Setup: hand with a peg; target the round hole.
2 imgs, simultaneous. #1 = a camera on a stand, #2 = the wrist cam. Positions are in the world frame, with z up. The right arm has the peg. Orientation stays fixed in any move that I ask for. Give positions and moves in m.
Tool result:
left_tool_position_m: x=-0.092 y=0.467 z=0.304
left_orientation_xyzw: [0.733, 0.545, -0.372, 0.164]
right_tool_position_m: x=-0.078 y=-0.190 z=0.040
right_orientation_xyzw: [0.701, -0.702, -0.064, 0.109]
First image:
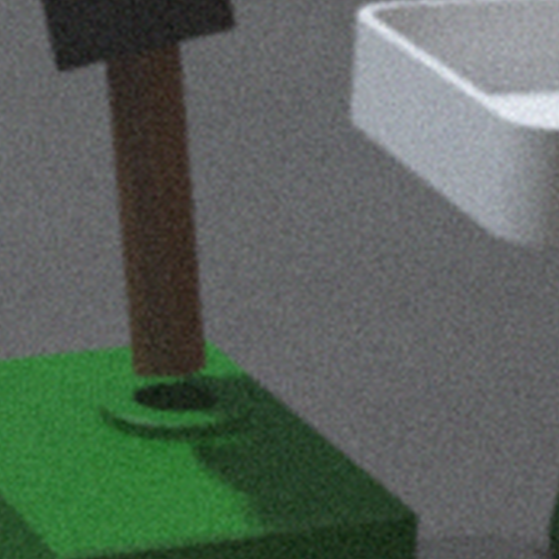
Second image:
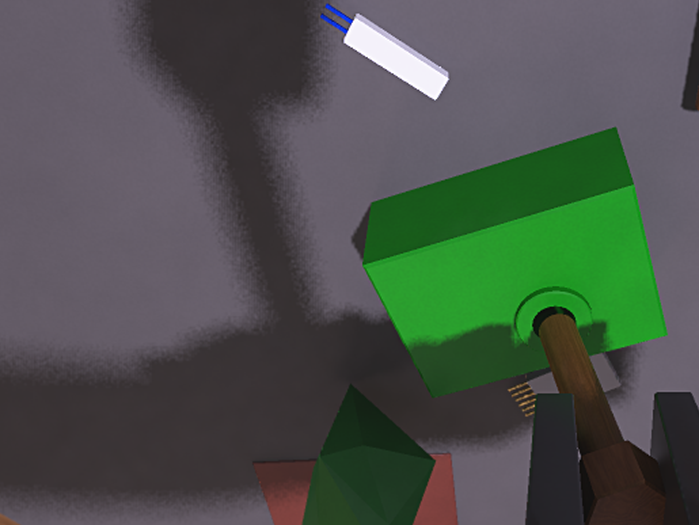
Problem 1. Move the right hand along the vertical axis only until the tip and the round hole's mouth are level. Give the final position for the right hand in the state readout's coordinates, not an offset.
x=-0.078 y=-0.190 z=0.036
